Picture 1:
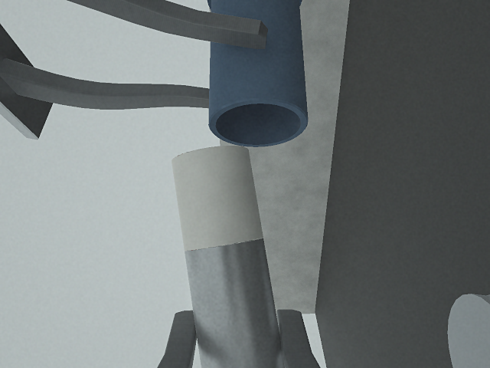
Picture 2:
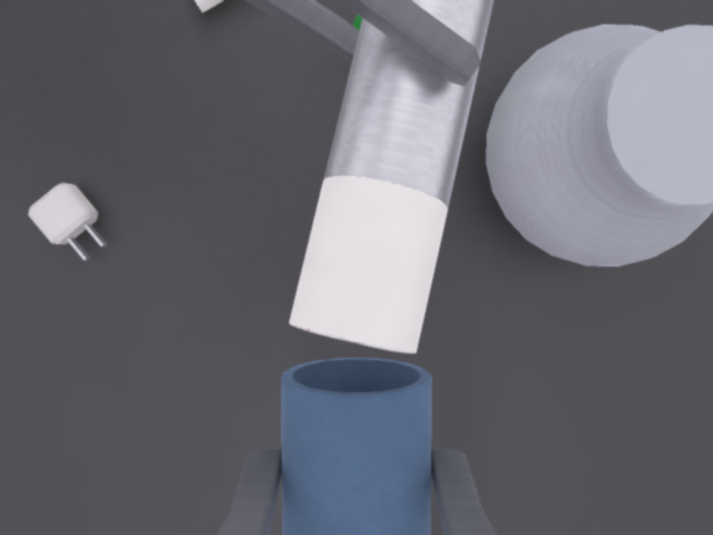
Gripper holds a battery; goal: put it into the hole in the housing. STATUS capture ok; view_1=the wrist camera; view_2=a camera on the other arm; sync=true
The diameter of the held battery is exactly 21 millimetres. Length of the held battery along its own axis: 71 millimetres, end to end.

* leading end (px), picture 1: (210, 154)
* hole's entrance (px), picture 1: (258, 126)
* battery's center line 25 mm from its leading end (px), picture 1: (224, 247)
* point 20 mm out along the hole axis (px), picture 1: (259, 193)
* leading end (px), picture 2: (351, 339)
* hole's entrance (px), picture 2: (356, 374)
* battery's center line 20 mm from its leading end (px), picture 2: (379, 220)
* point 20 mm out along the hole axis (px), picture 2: (356, 266)
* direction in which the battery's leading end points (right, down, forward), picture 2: [-0.23, 0.97, -0.09]
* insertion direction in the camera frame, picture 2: [0.00, 1.00, 0.07]
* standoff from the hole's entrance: 9.1 mm
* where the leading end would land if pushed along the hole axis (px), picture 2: (352, 394)
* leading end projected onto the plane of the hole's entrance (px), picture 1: (210, 125)
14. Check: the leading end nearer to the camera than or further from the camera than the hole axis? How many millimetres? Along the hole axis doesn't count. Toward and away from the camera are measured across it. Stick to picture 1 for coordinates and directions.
nearer, 0.6 mm
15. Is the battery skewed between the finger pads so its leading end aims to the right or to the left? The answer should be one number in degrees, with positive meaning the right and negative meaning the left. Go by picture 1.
-9
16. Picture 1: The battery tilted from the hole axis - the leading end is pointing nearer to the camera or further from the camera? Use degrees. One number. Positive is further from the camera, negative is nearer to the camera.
-13
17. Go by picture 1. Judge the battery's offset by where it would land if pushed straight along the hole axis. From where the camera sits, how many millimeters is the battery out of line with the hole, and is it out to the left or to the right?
13.2 mm, to the left
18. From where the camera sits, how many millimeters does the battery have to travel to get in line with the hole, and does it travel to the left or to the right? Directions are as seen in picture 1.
13.2 mm, to the right
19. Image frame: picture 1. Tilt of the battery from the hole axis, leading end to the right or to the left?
left
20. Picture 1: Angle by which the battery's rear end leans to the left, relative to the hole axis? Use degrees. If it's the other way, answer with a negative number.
-9
